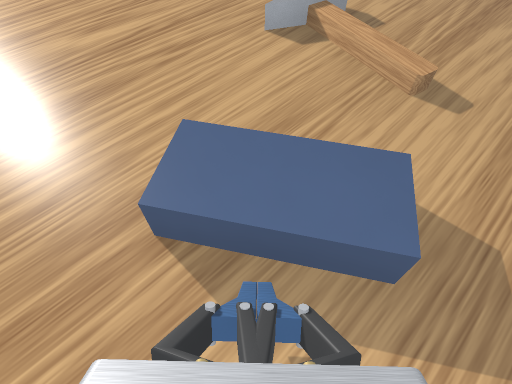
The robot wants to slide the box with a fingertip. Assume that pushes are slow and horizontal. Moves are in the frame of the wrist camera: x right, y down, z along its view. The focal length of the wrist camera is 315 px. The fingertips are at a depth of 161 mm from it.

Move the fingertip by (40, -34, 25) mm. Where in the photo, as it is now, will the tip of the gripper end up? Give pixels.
(325, 220)

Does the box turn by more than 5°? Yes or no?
Yes

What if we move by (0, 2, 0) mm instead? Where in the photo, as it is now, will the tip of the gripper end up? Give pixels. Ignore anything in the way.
(257, 296)

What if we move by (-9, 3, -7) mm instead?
(238, 303)

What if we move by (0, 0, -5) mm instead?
(257, 296)
